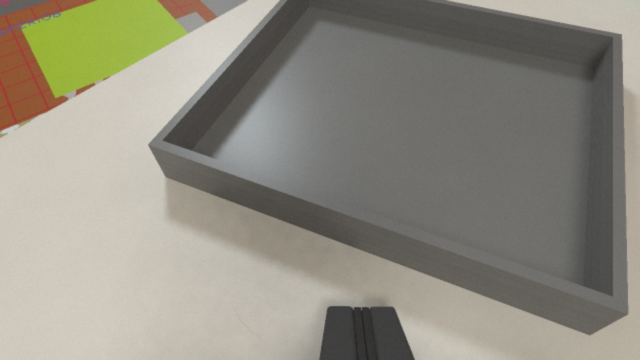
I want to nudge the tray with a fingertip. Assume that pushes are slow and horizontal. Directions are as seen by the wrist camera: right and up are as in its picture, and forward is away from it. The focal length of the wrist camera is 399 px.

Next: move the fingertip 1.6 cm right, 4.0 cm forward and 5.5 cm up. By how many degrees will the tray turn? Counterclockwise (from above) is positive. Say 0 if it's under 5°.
0

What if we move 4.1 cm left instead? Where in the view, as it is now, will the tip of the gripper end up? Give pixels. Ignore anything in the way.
(237, 321)
